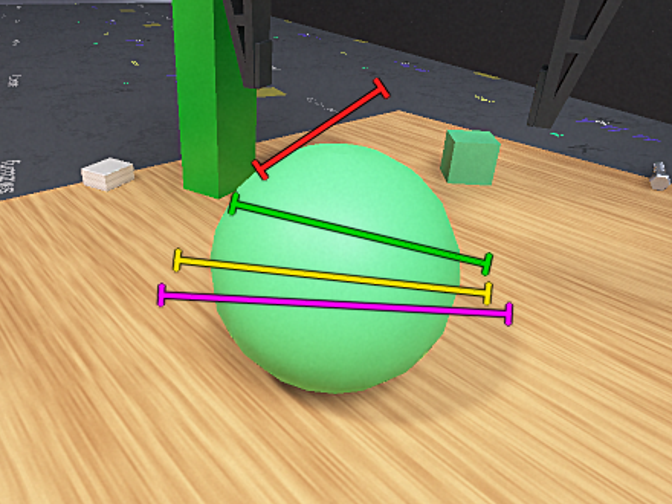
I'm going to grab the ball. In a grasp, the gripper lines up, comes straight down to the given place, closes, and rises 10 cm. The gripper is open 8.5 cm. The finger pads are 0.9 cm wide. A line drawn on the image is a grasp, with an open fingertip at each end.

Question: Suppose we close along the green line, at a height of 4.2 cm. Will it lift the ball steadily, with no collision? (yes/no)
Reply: yes
